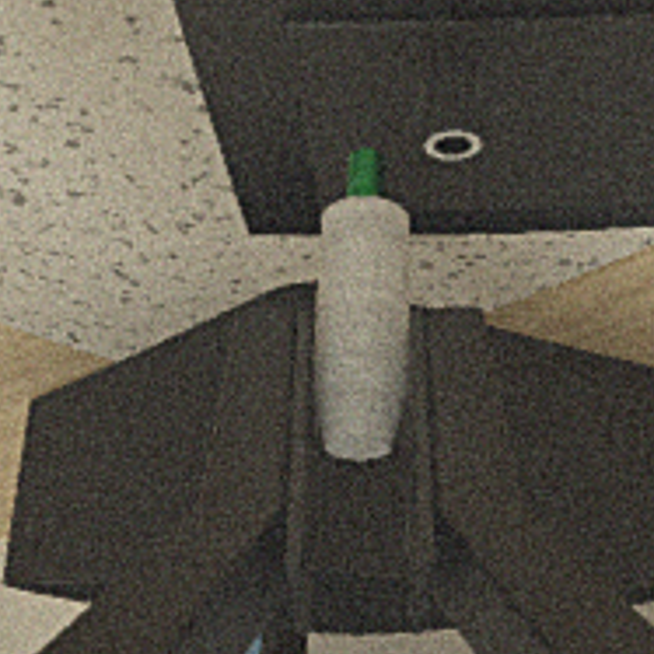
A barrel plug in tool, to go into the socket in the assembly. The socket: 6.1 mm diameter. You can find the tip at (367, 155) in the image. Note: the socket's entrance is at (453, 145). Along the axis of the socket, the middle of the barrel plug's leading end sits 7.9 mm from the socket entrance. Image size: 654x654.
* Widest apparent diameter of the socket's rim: 40 px
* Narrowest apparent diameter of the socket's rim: 20 px
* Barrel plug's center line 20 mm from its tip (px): (363, 277)
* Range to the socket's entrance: 16.6 cm
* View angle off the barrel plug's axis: 54°
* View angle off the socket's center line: 60°
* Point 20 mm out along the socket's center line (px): (456, 264)
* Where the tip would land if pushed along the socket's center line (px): (368, 108)
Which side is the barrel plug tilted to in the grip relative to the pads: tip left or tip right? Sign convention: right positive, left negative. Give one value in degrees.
+2
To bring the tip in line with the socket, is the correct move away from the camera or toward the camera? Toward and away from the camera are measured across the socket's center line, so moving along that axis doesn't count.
Away
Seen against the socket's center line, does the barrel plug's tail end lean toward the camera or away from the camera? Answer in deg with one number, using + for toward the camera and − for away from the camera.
+7
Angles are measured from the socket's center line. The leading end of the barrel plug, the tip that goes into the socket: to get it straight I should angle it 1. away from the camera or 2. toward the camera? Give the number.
2
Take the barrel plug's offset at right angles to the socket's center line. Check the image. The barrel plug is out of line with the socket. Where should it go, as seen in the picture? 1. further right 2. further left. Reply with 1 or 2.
1
